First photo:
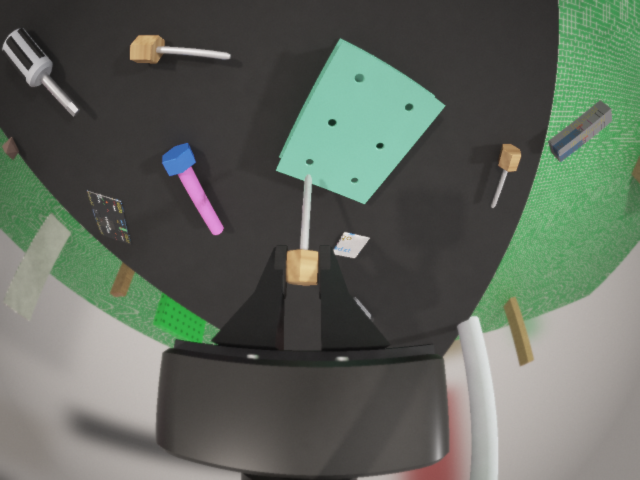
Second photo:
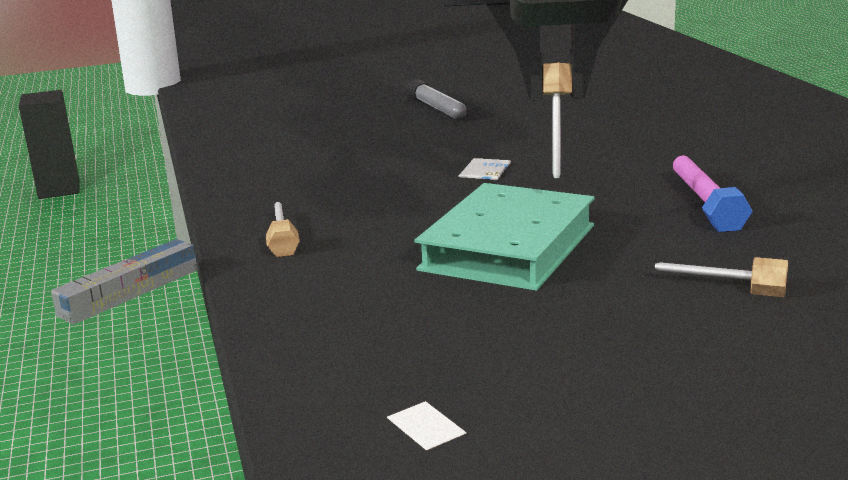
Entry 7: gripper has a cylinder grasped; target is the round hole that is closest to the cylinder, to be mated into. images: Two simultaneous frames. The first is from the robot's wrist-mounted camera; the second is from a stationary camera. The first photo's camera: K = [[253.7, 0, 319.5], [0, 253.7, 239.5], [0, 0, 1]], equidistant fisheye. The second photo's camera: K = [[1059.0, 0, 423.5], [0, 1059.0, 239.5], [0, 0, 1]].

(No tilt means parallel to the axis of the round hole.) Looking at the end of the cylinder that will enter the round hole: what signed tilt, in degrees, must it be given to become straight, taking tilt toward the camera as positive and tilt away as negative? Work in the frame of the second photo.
-22.3°
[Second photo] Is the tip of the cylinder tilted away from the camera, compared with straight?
No
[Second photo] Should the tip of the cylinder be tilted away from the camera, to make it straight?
Yes
